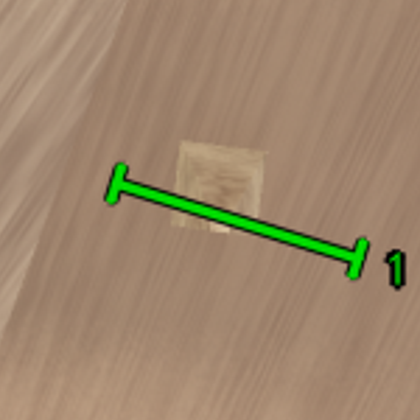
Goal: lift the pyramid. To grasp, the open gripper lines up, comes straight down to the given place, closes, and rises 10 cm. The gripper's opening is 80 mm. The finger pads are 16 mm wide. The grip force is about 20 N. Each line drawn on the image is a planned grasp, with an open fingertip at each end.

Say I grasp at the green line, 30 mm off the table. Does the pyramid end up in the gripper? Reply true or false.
true
